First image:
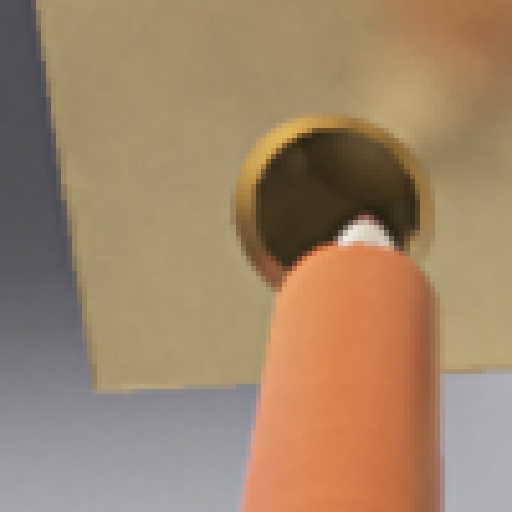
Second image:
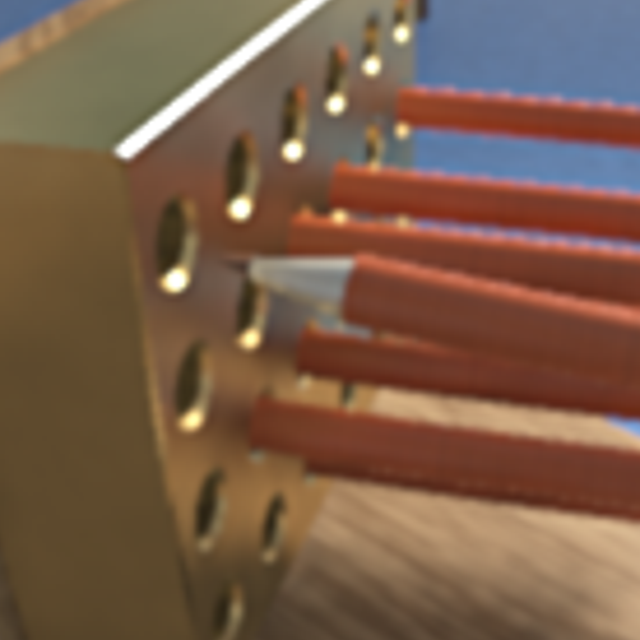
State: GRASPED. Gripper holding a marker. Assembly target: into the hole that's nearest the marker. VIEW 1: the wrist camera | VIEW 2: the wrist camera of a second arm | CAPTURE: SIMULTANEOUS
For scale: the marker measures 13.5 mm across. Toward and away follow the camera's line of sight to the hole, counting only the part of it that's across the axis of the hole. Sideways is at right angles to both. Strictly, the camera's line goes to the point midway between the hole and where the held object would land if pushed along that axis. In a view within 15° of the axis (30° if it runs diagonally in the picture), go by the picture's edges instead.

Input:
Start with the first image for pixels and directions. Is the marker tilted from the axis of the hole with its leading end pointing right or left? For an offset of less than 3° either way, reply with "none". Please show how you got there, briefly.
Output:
Leading end at (367, 223)
50 mm back along its center line: (351, 425)
If it were straight, that would be at (292, 403)
The difference has a component of 61.9 px right
At about 13.9 px/mm, that's 61.9 / 13.9 = 4.5 mm
Its rear end leans asin(4.5 / 50) = 5° that way, so its leading end points left
=> left
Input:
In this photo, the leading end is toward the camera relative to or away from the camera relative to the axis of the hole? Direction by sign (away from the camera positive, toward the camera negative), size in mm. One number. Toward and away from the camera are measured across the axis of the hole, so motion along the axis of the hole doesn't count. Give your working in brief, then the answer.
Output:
The first image: leading end at (367, 223), hole at (334, 214)
The second image: leading end at (222, 261), hole at (176, 240)
Let g be the gap along the axis, d the offset away from the first image's camera, and s the offset to the right in the first image
s ≈ 3.1 mm
In the first image it looks -0.6 mm out along the axis: 0.29 g + 0.96 d - 0.02 s = -0.6
In the second image it looks 9.2 mm out along the axis: 0.91 g - 0.42 d = 9.2
Solving: g = 8.6 mm, d = -3.2 mm
=> -3.2
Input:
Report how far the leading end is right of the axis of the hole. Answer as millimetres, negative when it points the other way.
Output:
3.1
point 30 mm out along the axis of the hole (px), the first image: (291, 307)
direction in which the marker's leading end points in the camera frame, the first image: [-0.09, -0.41, 0.91]
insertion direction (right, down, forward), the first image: [-0.01, -0.38, 0.92]
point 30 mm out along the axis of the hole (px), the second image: (322, 257)
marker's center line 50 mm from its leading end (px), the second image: (471, 316)
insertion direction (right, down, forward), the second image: [-0.98, -0.10, 0.19]
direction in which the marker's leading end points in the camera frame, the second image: [-0.96, -0.19, 0.19]
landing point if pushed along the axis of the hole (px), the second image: (181, 256)
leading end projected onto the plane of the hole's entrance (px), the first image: (377, 198)
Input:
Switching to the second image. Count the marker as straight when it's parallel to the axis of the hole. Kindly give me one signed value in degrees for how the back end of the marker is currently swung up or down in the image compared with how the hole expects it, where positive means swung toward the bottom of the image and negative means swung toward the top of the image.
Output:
+5°
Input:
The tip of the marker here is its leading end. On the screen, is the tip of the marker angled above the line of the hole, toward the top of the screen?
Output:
Yes
